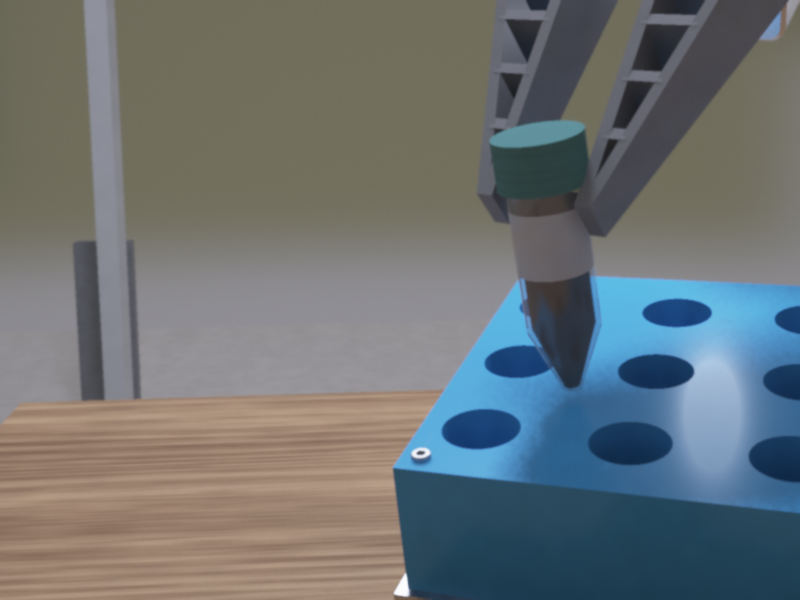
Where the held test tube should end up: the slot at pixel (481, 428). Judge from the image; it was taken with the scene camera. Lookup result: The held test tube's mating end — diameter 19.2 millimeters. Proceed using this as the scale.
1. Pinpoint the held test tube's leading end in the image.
[572, 387]
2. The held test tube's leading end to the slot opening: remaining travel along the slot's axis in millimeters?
3.0 mm
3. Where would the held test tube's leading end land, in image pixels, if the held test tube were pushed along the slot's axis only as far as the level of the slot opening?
[573, 397]
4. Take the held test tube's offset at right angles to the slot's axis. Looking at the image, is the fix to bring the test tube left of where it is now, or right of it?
The fix is to bring it left.
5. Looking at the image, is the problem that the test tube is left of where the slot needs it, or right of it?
It's right of it.
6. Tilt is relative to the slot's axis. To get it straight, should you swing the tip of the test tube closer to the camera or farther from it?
farther
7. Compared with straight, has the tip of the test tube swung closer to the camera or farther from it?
closer
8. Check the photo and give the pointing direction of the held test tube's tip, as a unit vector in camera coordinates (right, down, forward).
[0.18, 0.92, 0.35]
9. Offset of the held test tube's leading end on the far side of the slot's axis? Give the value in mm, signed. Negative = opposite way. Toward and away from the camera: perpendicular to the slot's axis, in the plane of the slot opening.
13.2
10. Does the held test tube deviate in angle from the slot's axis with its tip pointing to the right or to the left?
right
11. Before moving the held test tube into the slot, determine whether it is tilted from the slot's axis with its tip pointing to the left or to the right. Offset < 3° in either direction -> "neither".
right
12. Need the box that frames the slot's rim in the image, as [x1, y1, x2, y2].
[441, 408, 520, 449]
